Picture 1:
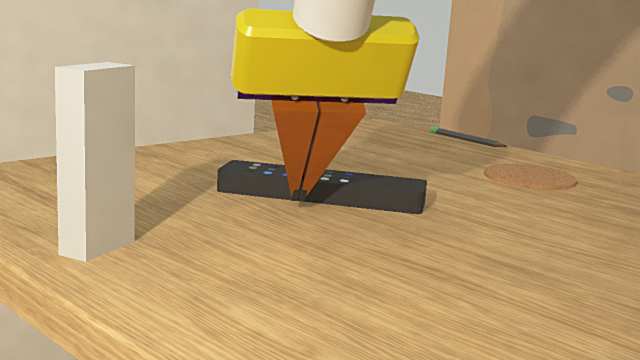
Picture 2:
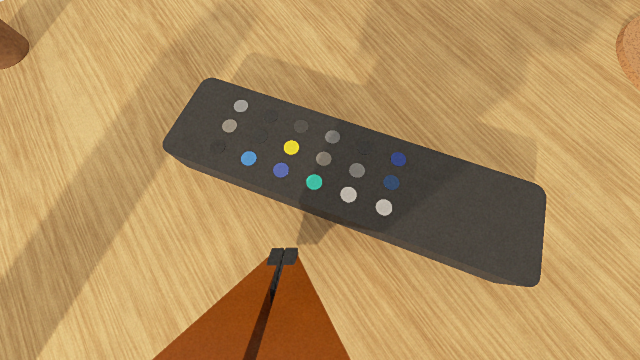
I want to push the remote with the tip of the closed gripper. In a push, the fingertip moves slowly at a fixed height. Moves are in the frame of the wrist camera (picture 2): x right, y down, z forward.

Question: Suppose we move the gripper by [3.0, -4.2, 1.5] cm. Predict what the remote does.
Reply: It slides along with almost no turn.

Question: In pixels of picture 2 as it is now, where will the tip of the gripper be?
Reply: [352, 165]

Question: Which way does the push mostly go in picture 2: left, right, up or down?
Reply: up

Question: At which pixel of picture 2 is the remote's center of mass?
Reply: [346, 174]
